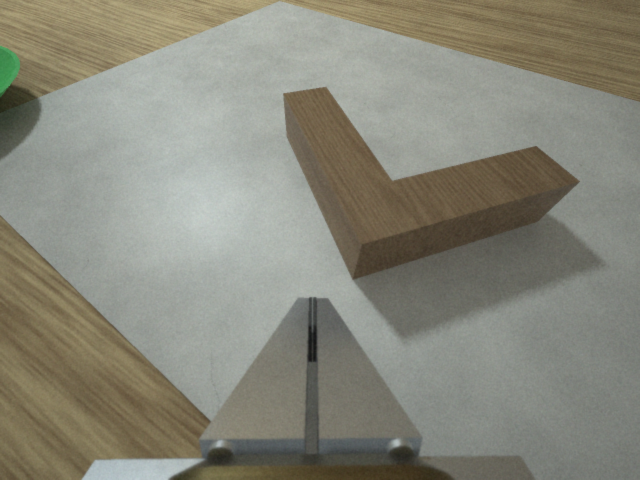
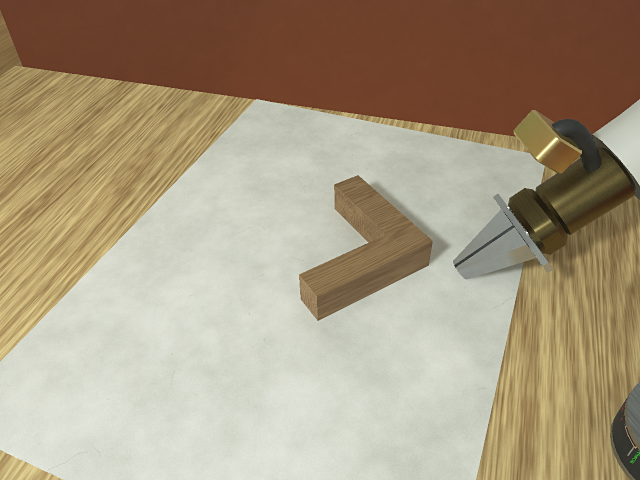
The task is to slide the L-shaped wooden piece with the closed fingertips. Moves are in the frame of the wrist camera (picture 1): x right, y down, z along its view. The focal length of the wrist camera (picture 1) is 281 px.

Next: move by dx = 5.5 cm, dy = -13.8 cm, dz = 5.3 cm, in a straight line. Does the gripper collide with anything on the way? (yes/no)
yes

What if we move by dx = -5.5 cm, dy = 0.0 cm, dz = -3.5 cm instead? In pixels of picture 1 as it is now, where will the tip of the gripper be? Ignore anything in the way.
[133, 343]

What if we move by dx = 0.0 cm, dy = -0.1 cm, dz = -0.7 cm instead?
[312, 317]

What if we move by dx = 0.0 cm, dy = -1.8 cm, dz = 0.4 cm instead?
[313, 271]
